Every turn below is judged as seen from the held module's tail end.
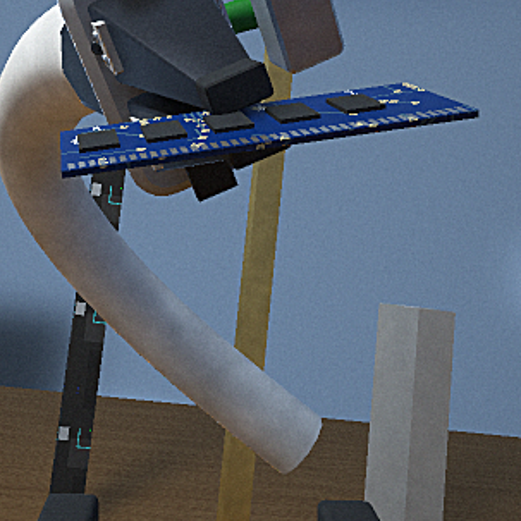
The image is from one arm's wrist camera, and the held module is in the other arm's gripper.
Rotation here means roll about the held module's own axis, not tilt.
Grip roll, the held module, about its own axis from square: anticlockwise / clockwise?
Anticlockwise
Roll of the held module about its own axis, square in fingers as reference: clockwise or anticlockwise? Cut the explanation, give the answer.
Anticlockwise
